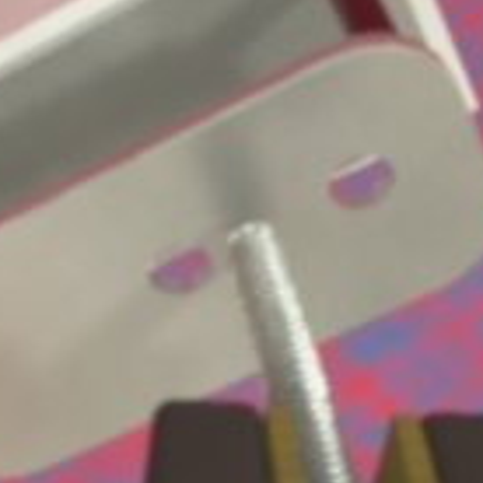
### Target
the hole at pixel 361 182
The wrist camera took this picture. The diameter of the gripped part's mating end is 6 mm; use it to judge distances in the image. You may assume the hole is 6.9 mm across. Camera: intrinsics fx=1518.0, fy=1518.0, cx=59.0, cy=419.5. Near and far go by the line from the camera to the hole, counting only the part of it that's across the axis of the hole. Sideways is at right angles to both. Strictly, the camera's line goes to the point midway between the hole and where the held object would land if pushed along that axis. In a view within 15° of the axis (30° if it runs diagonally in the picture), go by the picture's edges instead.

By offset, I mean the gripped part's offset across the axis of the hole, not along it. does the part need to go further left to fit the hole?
no
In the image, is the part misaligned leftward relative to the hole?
Yes
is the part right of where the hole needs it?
no
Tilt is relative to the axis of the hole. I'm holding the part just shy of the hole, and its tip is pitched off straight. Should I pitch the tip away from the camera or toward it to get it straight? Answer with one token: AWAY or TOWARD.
AWAY
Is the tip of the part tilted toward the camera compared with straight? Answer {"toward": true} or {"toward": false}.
{"toward": true}
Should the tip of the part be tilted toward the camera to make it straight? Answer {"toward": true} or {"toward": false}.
{"toward": false}
